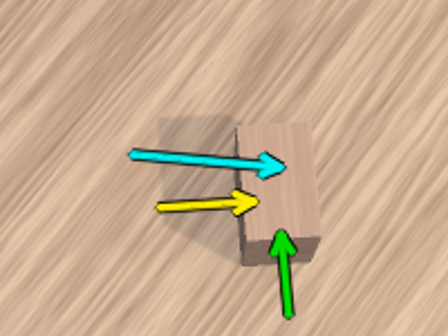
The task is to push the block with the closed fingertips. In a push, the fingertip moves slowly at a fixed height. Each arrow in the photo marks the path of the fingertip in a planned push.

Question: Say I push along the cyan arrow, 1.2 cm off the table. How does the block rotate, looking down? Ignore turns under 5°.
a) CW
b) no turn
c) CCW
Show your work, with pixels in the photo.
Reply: The push goes from (132, 154) to (280, 167).
In the photo, it goes mostly right.
The center of mass is at (275, 196). Projected to the push's height, it's at (273, 201).
The push's line passes above the center of mass.
Pushing right, above the center of mass, turns it clockwise.
Answer: a
